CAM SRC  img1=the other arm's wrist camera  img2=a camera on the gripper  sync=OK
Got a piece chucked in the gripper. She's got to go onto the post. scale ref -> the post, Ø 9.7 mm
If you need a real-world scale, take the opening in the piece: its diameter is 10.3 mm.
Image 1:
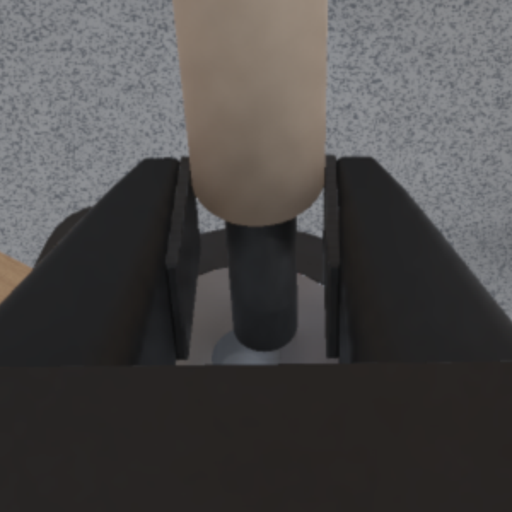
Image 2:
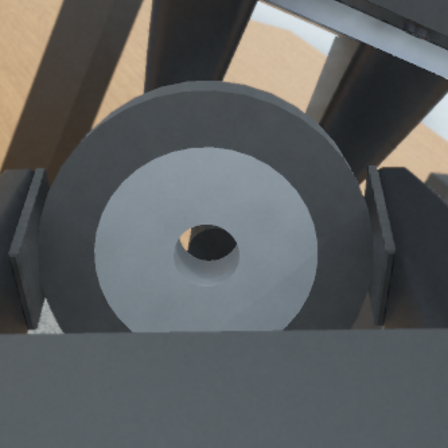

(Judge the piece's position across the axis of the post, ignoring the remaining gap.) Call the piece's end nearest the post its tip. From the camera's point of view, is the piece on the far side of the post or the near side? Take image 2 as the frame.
The near side

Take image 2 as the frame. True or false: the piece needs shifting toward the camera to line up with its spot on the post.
False

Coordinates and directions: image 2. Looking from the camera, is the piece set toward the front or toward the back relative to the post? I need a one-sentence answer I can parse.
It is set toward the front.

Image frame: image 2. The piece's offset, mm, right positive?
-1 mm

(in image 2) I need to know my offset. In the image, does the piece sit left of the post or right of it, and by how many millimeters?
Left of it, 1 mm

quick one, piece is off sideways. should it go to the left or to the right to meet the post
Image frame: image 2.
to the right
